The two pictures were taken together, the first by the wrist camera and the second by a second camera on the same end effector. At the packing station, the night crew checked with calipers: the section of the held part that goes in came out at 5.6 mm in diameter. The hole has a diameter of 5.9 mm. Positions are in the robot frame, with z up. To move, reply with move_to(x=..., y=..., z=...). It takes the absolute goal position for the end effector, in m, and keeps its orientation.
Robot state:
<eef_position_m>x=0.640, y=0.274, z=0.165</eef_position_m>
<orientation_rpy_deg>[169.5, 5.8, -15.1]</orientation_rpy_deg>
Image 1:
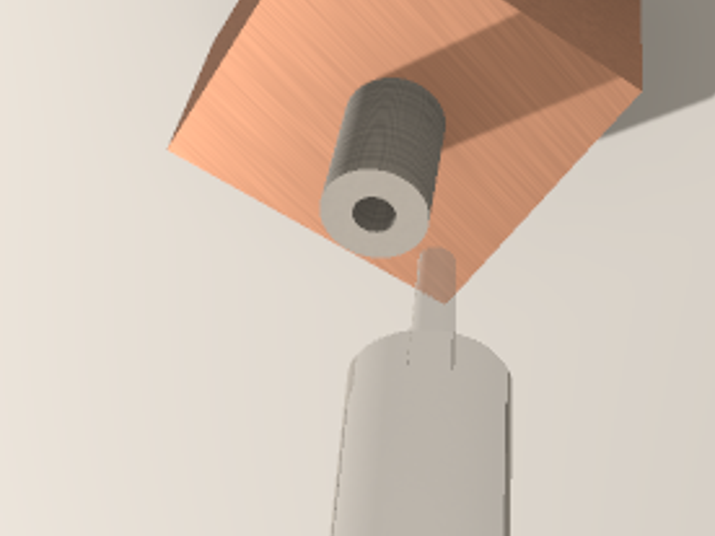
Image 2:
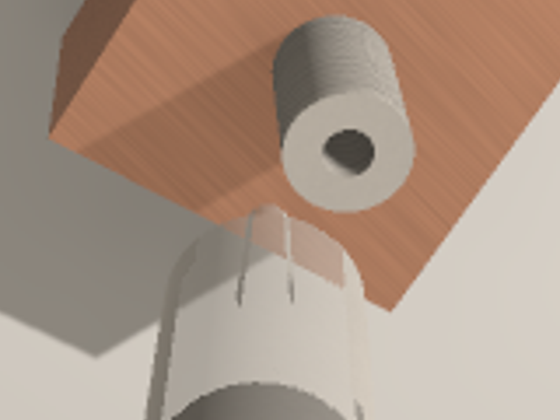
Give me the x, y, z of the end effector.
x=0.640, y=0.274, z=0.165

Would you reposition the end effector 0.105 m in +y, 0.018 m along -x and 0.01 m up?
move_to(x=0.622, y=0.379, z=0.175)
